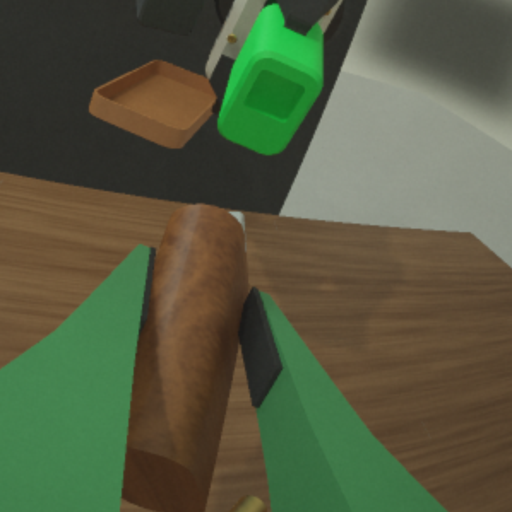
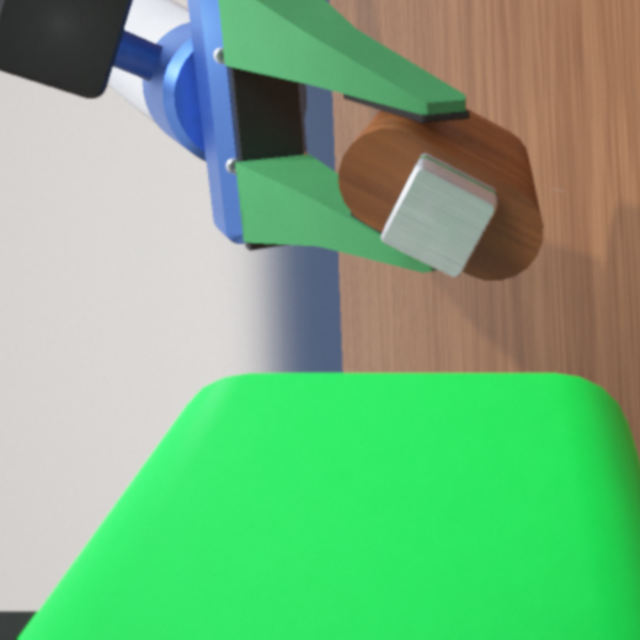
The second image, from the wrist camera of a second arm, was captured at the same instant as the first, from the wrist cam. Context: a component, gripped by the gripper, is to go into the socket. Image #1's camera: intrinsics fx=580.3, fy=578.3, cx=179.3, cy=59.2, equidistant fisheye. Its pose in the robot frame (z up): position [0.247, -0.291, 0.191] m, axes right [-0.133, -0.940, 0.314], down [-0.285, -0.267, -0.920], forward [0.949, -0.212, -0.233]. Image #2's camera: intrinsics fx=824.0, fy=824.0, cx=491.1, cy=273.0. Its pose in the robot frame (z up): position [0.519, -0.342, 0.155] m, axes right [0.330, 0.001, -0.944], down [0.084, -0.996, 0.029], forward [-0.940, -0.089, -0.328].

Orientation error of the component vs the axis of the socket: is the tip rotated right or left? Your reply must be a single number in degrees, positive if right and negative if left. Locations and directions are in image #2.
0

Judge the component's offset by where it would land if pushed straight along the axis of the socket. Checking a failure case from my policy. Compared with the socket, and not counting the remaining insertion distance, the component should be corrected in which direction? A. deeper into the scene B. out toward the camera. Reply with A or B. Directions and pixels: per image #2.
A

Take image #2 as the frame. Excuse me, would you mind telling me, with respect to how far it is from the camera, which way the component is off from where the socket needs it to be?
Too near the camera

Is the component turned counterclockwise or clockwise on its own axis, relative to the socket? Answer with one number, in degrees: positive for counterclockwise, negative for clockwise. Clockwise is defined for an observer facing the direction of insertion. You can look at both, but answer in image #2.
28

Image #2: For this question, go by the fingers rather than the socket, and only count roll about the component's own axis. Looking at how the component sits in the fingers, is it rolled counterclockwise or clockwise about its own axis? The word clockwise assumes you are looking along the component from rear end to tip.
Counterclockwise
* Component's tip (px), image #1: (217, 230)
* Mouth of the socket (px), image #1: (274, 96)
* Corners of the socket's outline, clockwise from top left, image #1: (262, 67), (307, 87), (285, 123), (241, 104)
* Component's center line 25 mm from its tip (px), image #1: (200, 301)
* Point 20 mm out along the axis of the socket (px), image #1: (269, 128)
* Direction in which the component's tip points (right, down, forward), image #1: [0.21, -0.49, 0.85]
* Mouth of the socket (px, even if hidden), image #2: (350, 489)
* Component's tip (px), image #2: (438, 223)
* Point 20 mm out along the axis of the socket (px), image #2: (376, 396)
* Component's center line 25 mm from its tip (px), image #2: (445, 189)
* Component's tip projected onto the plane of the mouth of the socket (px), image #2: (396, 414)
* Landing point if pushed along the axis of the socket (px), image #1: (247, 97)
